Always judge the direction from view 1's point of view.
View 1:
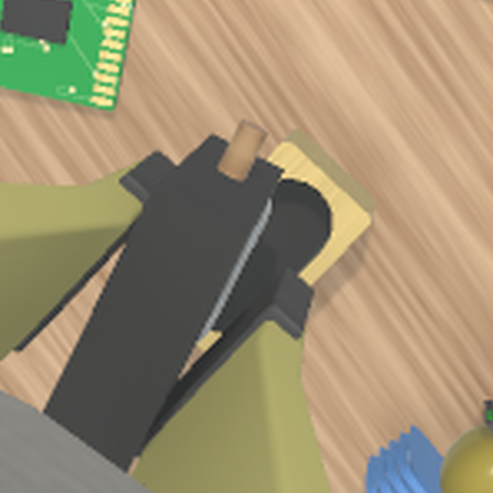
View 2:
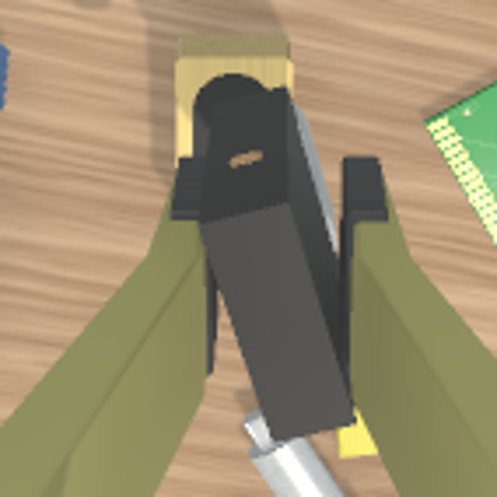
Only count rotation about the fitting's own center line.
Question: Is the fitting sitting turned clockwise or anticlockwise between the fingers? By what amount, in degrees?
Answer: Anticlockwise, 16 degrees
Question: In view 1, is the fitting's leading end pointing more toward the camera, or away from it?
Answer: Away
